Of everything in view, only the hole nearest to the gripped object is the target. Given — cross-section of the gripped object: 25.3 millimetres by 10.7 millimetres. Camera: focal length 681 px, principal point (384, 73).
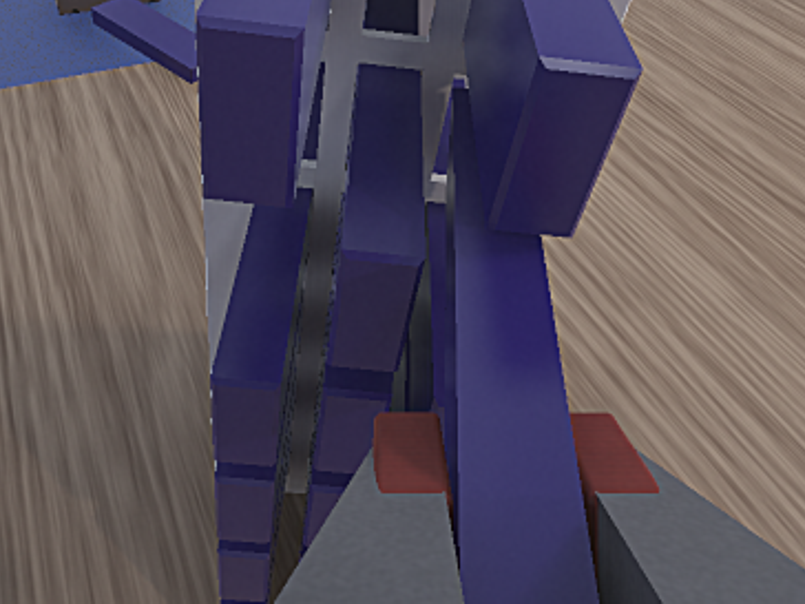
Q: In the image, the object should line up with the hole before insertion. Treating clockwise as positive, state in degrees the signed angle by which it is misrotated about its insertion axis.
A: -7.2°
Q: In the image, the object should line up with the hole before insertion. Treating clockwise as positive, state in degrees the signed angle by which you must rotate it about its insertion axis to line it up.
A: +7.2°
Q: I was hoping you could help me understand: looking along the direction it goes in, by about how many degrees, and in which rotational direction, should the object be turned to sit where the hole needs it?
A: 7.2° clockwise
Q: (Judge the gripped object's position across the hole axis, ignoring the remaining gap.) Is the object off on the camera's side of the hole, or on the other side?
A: the camera's side
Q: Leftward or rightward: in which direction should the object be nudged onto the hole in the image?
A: Leftward
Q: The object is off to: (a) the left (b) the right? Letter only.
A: b
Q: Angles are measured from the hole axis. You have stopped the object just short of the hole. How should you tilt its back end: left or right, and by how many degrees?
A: Right, 2.4°
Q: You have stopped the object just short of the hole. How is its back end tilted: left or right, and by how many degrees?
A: Left, 2.4°
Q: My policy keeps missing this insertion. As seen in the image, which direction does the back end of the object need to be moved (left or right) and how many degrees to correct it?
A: Right, 2.4 degrees
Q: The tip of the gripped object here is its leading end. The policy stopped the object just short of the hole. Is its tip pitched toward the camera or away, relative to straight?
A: Its tip is pitched away from the camera.
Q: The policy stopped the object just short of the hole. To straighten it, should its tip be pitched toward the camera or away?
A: Its tip should be pitched toward the camera.
